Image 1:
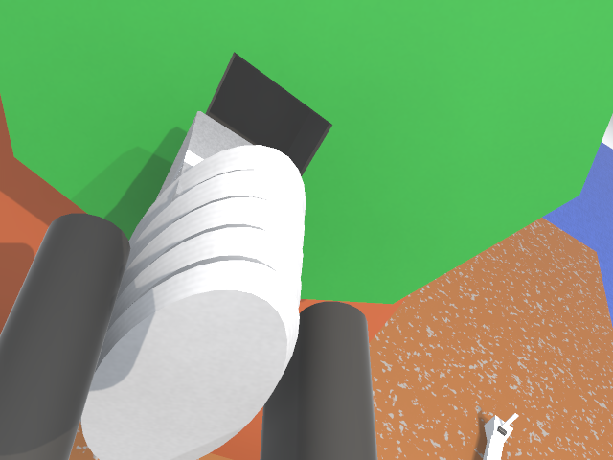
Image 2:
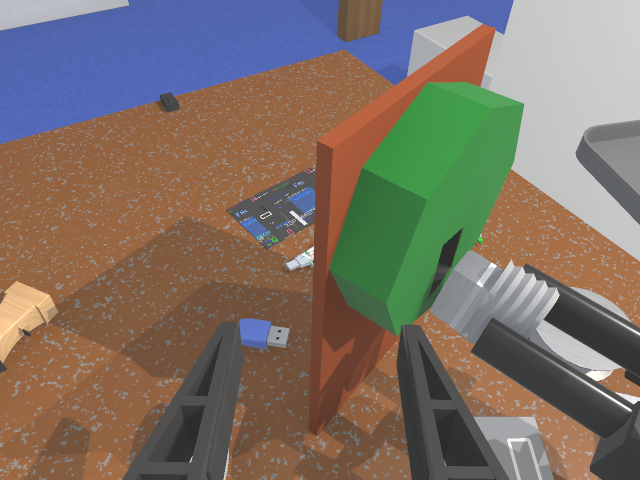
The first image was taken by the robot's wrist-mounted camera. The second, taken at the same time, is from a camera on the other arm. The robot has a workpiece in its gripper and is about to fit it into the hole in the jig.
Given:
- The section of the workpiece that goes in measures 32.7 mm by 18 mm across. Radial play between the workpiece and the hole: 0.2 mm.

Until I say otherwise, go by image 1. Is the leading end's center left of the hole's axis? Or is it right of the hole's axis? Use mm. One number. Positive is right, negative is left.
-4.1

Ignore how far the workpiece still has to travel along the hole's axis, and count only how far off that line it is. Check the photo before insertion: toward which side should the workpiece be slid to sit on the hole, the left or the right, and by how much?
The right, 4.1 mm

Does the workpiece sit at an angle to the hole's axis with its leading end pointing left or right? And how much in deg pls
right, 0.6°

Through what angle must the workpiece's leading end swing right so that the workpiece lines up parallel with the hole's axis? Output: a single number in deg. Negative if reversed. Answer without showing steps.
-0.6

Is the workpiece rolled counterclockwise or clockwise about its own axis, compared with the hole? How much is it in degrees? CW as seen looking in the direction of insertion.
clockwise, 0.1°

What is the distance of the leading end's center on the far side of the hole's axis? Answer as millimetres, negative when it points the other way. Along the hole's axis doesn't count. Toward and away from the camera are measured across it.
5.1

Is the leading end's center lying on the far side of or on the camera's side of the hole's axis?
far side

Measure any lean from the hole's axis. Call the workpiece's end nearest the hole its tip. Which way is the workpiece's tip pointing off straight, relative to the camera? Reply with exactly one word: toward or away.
toward
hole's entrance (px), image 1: (246, 163)
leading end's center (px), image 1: (215, 198)
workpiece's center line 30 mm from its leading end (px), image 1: (185, 347)
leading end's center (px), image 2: (450, 278)
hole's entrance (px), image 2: (446, 260)
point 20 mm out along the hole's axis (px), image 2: (488, 283)
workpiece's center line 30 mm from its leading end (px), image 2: (512, 319)
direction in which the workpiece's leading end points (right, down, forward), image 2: [-0.79, -0.54, 0.29]
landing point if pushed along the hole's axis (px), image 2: (440, 273)
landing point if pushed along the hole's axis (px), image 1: (218, 183)
